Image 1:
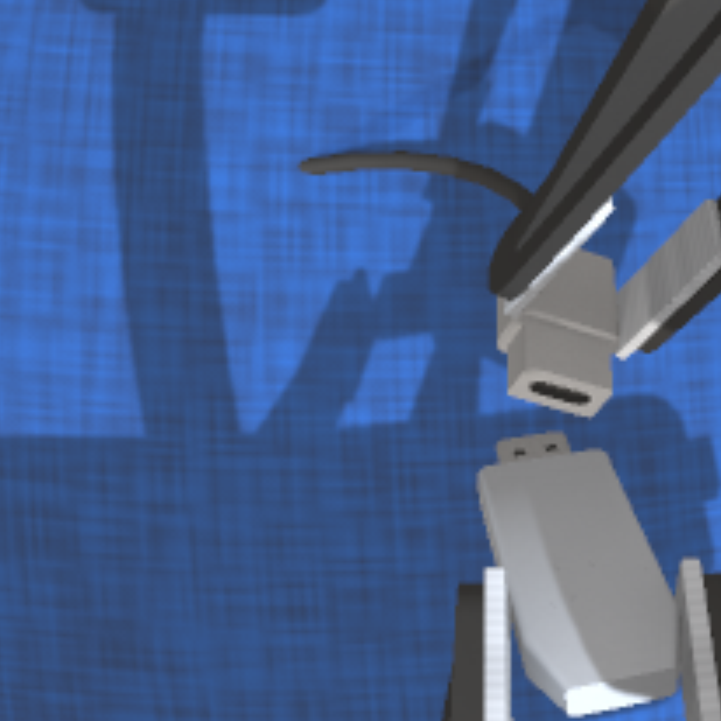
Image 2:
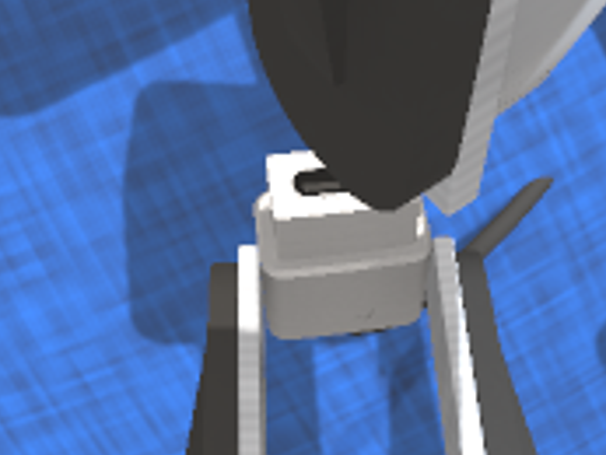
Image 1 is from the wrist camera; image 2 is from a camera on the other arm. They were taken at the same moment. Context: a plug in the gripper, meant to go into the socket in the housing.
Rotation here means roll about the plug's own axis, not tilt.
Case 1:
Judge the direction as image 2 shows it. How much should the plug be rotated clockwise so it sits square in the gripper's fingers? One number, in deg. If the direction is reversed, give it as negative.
2
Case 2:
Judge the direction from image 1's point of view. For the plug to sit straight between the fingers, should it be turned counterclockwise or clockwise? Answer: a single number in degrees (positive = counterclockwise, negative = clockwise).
-2
